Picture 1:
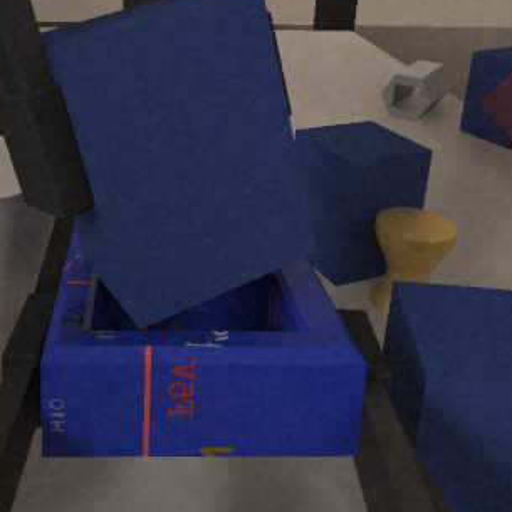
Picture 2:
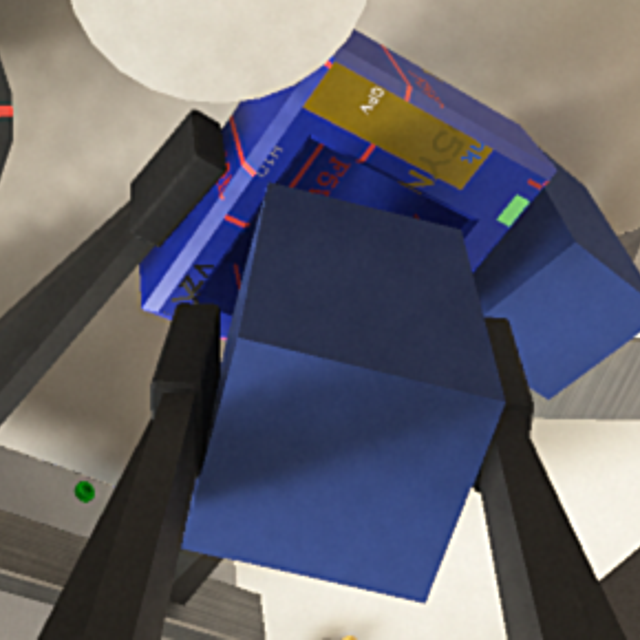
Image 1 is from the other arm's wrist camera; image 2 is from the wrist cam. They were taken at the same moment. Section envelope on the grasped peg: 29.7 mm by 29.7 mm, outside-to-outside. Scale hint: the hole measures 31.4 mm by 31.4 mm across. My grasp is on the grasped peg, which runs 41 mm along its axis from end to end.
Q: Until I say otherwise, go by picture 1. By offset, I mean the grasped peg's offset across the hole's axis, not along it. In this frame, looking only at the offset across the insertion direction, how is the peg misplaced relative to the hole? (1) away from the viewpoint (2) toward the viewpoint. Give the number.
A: 2

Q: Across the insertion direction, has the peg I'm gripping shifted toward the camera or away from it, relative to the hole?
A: It has shifted toward the camera.

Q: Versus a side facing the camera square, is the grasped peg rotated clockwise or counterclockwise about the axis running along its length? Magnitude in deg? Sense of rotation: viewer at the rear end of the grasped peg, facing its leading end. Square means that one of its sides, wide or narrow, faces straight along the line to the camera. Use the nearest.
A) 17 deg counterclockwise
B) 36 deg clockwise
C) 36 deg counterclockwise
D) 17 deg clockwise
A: A

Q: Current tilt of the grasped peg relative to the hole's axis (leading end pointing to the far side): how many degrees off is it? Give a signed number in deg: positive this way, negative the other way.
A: +2

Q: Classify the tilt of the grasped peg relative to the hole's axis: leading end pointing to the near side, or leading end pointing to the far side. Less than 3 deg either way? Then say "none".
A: none

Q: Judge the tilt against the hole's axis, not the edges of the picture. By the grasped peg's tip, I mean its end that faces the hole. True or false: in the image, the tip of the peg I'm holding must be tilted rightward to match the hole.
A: False

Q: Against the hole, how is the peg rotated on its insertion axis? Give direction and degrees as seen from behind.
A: Anticlockwise 19°

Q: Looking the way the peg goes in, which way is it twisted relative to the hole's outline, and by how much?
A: Counterclockwise, 19°

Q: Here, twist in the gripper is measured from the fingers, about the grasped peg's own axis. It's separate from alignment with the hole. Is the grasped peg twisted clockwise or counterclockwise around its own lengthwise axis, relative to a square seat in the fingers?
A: clockwise
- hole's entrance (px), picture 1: [189, 280]
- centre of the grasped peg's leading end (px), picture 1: [193, 257]
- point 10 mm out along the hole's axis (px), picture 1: [191, 225]
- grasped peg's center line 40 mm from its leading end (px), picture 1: [131, 20]
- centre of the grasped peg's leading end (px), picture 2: [339, 290]
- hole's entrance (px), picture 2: [337, 259]
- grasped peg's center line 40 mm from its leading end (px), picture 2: [336, 473]
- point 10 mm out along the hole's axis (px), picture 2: [352, 300]
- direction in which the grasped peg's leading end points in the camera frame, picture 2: [0.04, -0.33, 0.94]
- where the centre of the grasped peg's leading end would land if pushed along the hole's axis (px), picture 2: [331, 270]
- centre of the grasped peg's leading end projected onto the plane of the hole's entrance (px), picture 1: [192, 286]

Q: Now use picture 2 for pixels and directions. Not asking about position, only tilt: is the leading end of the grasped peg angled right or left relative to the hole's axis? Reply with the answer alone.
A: right
